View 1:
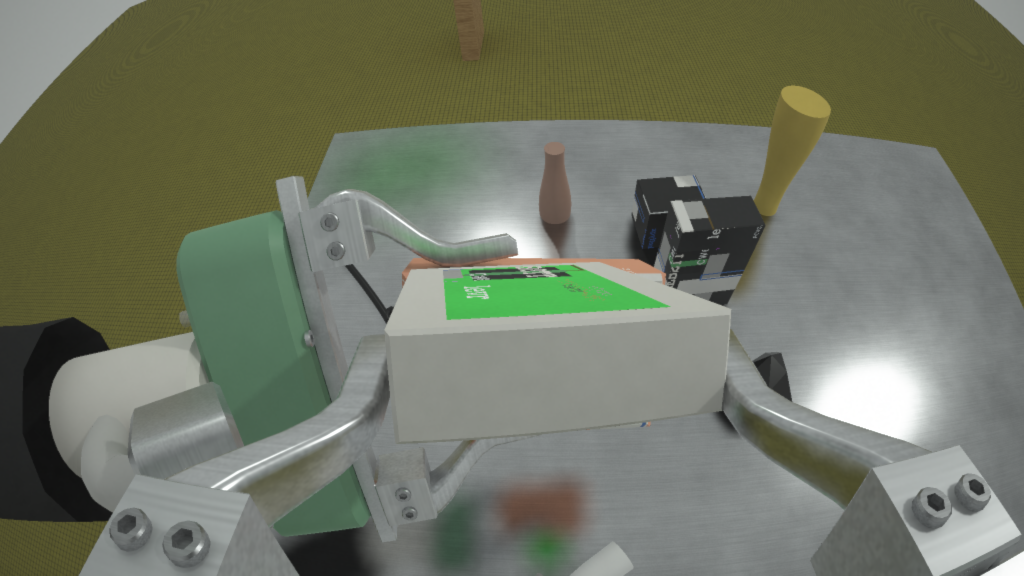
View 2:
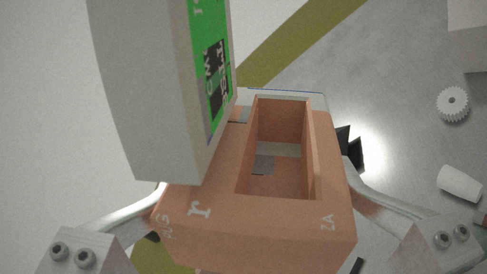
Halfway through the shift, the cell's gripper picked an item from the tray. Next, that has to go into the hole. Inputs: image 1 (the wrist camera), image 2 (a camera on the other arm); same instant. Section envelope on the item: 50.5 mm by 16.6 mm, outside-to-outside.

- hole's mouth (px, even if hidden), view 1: (539, 374)
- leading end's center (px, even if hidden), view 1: (507, 296)
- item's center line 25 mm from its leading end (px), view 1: (523, 315)
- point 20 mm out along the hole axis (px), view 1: (548, 403)
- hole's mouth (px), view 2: (280, 131)
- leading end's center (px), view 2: (198, 130)
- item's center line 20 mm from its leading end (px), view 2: (187, 66)
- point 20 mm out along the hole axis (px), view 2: (283, 75)
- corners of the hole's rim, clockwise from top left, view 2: (258, 95), (306, 98), (317, 196), (233, 189)
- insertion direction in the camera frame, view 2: [0.03, 0.82, 0.58]
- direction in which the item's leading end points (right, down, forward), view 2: [0.07, 0.86, 0.51]
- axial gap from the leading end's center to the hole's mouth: 5.2 mm
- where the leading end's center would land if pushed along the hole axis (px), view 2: (200, 143)
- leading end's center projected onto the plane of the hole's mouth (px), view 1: (506, 291)

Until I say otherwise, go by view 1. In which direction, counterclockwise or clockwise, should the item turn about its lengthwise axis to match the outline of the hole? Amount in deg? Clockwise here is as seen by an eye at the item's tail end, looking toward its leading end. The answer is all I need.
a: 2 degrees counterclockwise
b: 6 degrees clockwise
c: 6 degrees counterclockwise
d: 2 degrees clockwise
d

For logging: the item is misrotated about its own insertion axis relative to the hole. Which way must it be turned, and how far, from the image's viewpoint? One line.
clockwise 2 degrees

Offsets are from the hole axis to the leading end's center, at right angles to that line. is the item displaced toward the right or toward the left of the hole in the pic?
toward the left

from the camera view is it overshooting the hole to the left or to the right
to the left

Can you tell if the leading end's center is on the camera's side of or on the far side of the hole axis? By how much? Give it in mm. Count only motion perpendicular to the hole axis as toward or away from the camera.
26.5 mm to the camera's side

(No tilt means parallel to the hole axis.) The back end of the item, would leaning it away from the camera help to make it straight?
Yes

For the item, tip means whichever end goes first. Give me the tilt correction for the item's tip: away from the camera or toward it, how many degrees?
Toward the camera, 2°

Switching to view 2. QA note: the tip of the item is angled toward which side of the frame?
Right

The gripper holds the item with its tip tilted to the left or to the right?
The tip is tilted to the right.
